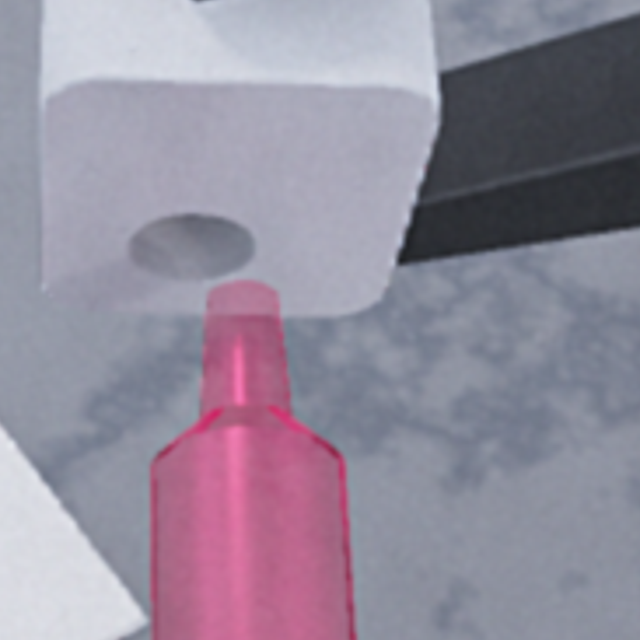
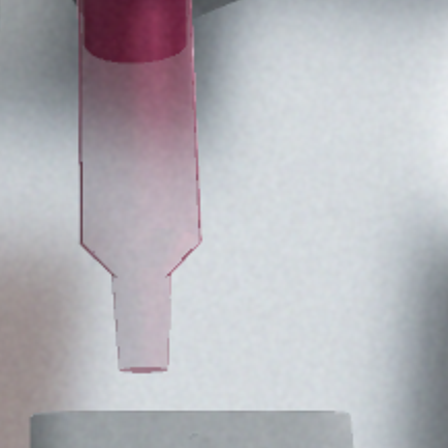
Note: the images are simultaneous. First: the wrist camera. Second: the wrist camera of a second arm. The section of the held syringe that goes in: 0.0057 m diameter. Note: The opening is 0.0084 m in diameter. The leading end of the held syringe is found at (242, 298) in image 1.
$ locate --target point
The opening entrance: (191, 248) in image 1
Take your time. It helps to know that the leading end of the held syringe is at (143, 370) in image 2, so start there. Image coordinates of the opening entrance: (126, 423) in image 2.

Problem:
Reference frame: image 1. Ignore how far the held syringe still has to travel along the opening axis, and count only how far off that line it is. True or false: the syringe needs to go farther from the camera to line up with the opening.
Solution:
True

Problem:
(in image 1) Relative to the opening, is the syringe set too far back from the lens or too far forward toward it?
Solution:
Too far forward toward the lens, 1.2 mm.

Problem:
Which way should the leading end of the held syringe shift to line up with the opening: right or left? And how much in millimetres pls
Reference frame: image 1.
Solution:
3.1 mm left

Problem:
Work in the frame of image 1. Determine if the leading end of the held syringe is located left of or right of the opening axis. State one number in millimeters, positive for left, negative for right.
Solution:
-3.1

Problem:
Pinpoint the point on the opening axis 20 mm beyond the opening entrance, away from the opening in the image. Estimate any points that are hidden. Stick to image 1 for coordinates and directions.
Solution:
(196, 533)

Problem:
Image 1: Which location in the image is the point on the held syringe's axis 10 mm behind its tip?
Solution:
(246, 440)

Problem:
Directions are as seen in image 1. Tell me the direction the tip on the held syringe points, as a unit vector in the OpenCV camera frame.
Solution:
[0.03, -0.86, 0.51]

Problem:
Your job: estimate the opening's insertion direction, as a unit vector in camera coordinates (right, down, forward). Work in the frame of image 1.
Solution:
[0.03, -0.86, 0.51]

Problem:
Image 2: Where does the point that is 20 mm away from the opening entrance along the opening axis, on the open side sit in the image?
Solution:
(122, 214)

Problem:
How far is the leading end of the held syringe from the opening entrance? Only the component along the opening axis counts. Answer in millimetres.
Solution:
4.5 mm

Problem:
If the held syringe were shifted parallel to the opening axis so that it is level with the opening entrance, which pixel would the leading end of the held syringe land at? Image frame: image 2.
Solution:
(145, 420)

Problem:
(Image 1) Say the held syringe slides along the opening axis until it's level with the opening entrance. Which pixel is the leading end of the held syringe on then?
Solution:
(240, 237)
